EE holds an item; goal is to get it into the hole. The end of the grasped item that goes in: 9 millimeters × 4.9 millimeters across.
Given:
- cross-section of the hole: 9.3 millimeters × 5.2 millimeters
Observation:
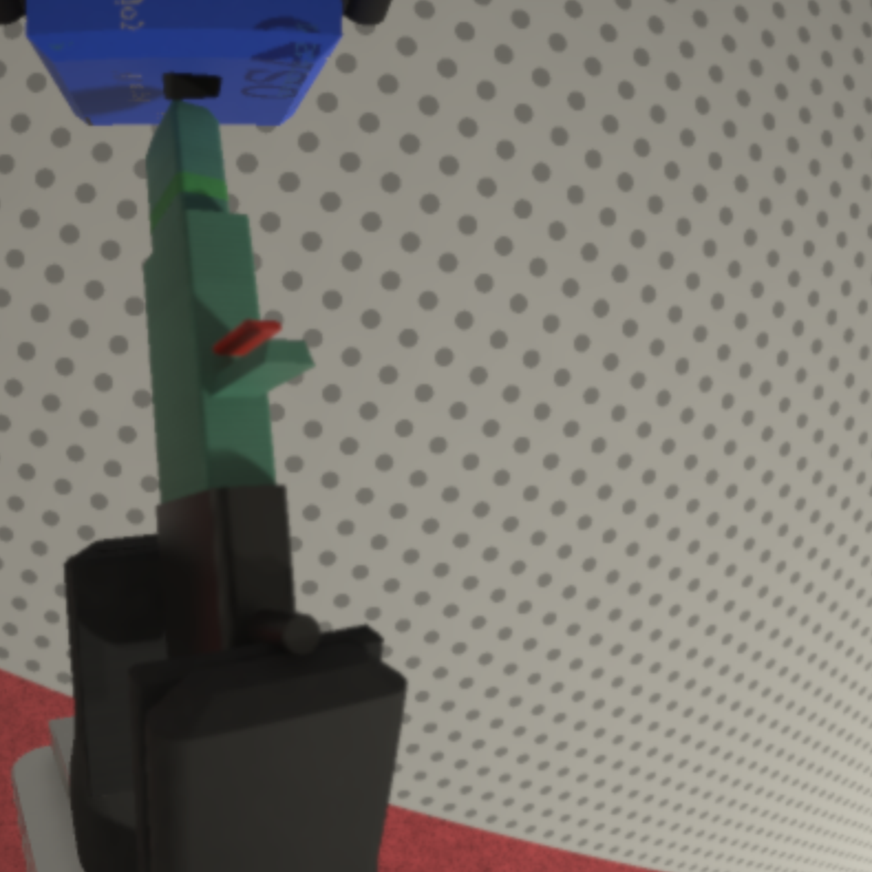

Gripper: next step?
Swing the item's tail end 5° left and 20° away from the camera, pivoting on its leading end. Roll it 19° counterclockwise, as seen from its tail end. Move the item 1 mm right and 2 mm towards the camera. Then push it straight in.
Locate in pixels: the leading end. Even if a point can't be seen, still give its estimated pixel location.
(180, 122)
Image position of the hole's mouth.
(192, 87)
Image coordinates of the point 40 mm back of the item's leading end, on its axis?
(219, 563)
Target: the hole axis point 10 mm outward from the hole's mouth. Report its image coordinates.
(192, 191)
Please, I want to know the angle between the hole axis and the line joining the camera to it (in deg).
73°
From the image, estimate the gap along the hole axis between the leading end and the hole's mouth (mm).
3 mm
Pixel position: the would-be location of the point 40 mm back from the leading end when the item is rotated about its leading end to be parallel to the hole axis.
(181, 538)
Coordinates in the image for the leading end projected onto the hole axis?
(192, 118)
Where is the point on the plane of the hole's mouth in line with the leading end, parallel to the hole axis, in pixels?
(180, 92)
